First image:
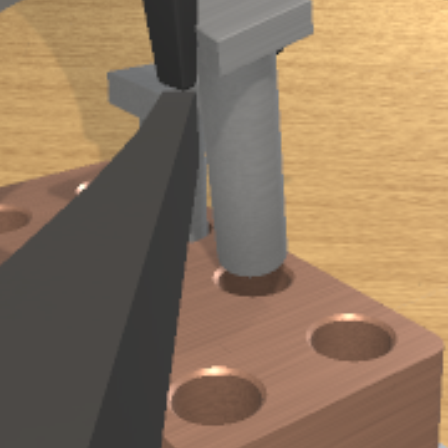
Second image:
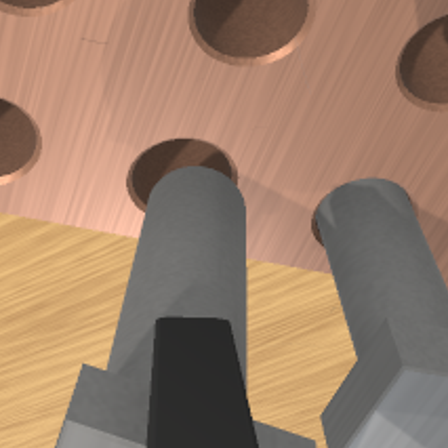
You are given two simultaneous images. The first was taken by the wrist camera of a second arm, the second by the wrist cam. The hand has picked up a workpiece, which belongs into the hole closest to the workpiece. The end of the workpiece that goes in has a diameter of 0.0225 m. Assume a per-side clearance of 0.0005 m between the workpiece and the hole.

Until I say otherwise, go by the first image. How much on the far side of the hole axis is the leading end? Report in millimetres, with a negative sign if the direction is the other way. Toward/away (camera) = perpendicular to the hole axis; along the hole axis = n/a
4.0

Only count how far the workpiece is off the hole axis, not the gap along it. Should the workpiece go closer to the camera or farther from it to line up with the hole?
Closer

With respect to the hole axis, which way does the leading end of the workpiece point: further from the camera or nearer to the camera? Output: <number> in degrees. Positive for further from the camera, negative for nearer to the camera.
18

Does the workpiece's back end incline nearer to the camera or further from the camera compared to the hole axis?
Nearer
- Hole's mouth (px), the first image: (254, 277)
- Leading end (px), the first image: (252, 251)
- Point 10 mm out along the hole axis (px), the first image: (253, 248)
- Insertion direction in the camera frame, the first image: [-0.01, 0.96, 0.28]
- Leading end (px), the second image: (196, 211)
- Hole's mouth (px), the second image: (182, 181)
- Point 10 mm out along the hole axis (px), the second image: (185, 211)
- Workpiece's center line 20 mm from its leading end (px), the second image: (191, 255)
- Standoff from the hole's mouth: 7.0 mm
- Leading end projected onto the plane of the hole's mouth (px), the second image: (193, 190)
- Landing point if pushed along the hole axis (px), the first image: (252, 271)

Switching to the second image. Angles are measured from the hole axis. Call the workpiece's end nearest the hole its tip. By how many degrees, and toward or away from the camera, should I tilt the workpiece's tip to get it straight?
18 degrees, toward the camera.

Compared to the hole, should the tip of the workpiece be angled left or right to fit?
Left.

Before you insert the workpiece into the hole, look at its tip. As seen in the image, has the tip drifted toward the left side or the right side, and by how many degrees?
The right side, 6 degrees
